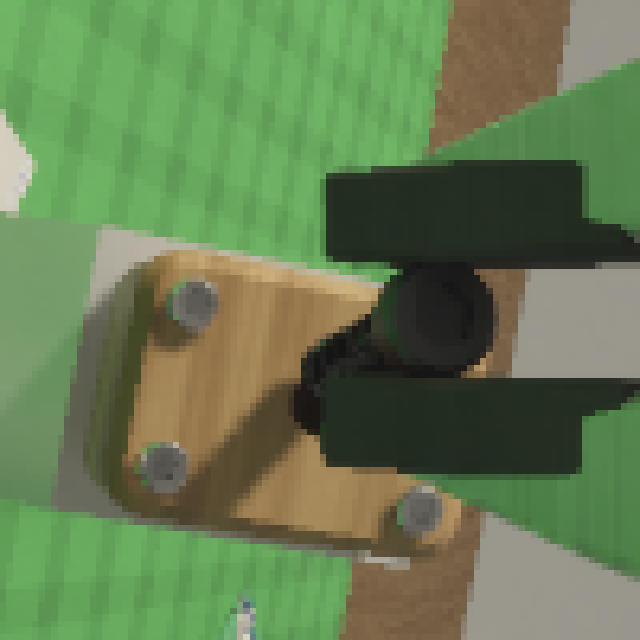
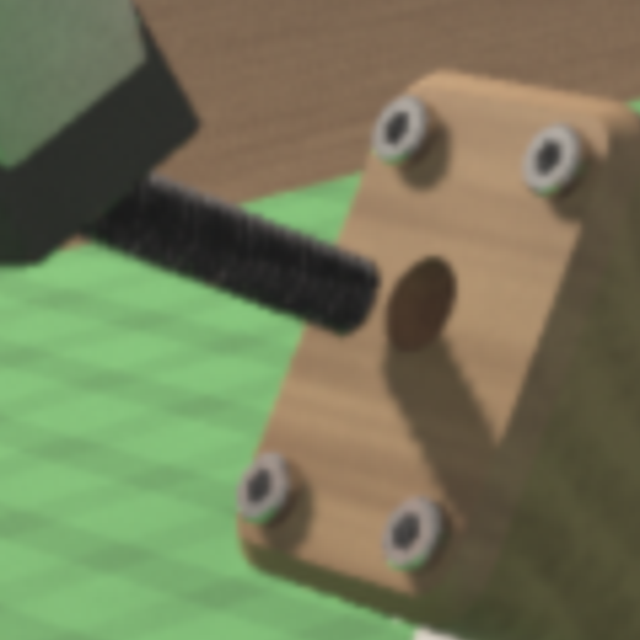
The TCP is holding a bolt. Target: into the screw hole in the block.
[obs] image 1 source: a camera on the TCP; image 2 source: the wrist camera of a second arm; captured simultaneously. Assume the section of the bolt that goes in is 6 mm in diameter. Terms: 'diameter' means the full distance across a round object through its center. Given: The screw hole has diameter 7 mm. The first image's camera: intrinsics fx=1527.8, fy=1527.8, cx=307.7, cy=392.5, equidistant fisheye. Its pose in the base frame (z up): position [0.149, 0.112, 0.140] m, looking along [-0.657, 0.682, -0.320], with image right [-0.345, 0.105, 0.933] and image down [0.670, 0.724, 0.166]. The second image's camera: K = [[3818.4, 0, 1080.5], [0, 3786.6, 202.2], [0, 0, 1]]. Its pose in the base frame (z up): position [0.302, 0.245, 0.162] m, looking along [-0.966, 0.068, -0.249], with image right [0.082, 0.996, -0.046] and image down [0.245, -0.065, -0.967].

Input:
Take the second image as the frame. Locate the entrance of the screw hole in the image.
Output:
(420, 304)

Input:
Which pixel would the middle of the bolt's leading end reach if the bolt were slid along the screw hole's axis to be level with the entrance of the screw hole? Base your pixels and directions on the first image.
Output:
(321, 369)

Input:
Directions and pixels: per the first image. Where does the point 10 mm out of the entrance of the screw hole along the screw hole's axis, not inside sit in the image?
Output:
(351, 408)

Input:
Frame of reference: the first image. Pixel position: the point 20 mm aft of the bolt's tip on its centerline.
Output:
(385, 342)

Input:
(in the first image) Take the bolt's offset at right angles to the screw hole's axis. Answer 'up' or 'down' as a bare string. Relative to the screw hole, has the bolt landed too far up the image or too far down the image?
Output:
up

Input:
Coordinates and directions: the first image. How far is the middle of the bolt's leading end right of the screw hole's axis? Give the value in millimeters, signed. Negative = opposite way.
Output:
-0.3

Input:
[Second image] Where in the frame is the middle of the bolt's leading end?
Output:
(356, 298)

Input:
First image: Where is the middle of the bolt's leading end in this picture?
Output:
(328, 369)

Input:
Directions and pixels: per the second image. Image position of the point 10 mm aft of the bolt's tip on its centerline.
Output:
(234, 251)

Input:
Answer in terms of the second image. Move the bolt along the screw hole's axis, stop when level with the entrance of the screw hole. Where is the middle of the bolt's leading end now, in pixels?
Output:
(384, 310)

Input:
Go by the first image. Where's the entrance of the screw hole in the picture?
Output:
(325, 404)

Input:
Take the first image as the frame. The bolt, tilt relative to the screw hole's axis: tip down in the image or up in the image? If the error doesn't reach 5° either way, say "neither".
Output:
Down

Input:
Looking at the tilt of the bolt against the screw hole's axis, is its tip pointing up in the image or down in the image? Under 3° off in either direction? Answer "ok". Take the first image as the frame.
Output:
Down

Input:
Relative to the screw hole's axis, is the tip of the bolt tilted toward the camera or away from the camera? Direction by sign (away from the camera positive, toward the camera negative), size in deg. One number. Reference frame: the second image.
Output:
-7

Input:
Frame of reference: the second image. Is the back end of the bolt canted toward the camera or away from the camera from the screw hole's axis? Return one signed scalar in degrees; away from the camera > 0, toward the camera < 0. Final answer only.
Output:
7
